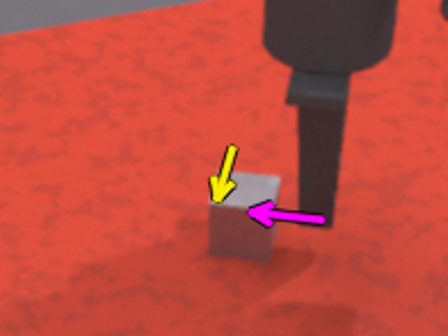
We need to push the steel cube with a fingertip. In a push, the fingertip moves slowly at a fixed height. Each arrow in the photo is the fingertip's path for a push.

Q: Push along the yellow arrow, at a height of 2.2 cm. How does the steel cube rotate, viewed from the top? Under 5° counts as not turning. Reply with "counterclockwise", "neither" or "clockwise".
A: counterclockwise
